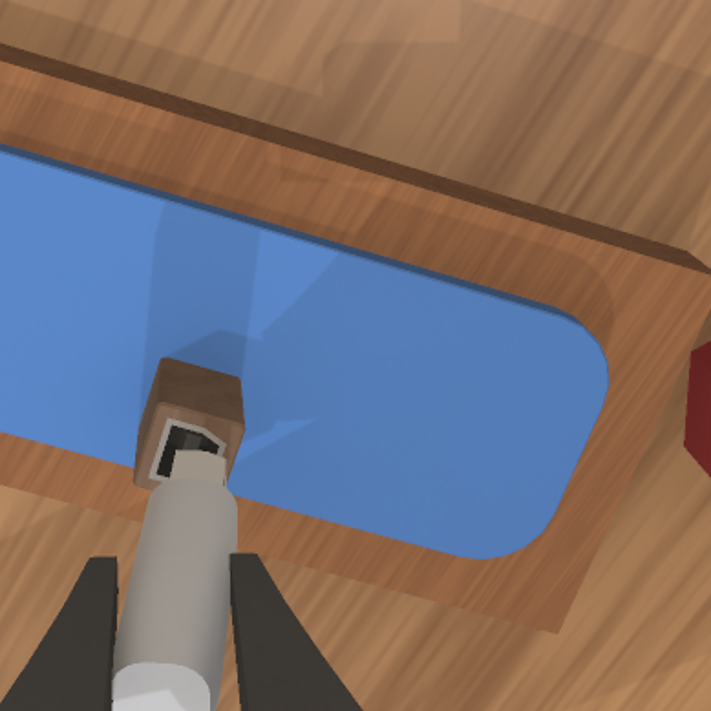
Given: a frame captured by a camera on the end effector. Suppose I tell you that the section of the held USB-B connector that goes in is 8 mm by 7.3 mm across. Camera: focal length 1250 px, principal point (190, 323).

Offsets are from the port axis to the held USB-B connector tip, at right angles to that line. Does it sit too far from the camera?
Yes.

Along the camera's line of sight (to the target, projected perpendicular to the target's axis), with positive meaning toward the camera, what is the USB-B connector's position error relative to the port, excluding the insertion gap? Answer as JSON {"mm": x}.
{"mm": -1.8}

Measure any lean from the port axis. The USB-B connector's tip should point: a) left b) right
a

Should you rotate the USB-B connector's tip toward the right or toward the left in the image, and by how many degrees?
Toward the left, 6°

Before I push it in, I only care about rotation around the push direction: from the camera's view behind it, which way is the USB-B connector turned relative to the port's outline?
Counterclockwise

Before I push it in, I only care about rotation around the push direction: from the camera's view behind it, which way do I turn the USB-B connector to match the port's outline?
Clockwise

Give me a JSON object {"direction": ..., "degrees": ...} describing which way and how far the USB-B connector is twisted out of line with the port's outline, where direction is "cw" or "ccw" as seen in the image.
{"direction": "ccw", "degrees": 18}

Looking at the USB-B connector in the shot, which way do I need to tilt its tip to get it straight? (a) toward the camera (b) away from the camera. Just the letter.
b

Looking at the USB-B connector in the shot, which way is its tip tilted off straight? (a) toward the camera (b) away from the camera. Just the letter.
a

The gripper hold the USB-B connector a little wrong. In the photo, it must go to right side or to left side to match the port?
Left side

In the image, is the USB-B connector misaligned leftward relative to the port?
No
